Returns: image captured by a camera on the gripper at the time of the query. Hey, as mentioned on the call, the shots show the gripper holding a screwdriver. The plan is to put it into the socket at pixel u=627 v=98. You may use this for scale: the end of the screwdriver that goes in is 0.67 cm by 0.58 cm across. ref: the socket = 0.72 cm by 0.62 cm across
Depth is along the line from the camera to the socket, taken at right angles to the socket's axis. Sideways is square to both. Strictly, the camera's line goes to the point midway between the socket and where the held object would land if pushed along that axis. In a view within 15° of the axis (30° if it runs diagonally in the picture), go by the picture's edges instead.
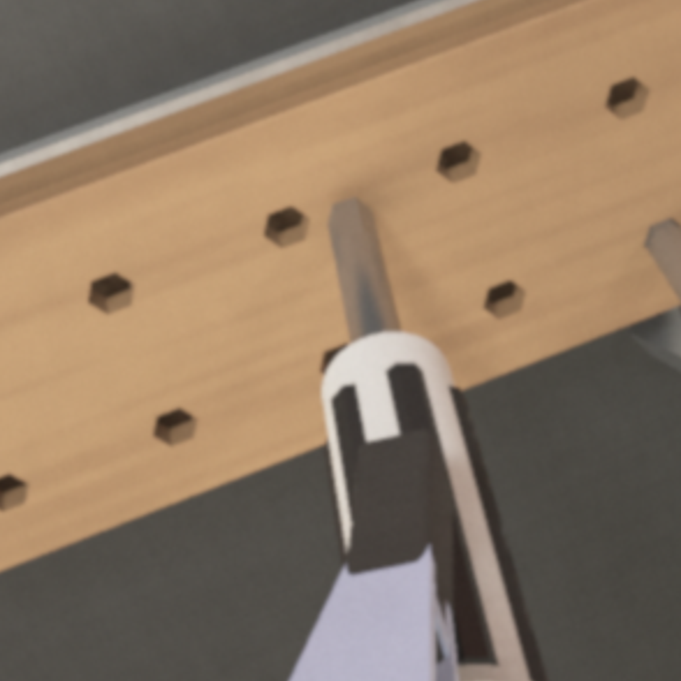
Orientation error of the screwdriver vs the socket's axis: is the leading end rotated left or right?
right
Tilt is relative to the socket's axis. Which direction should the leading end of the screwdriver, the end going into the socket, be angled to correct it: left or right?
left
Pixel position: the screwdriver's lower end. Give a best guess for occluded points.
(349, 215)
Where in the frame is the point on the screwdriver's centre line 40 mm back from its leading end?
(387, 389)
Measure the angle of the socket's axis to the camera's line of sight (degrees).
33°
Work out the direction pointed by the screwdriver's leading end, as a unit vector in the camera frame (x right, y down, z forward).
[-0.17, -0.40, 0.90]
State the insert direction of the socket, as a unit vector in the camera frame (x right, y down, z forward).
[-0.22, -0.39, 0.90]
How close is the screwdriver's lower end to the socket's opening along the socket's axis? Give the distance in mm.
2.0 mm
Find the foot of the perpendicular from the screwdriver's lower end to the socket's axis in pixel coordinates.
(631, 104)
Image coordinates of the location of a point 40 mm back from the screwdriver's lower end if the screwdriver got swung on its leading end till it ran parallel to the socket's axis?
(405, 384)
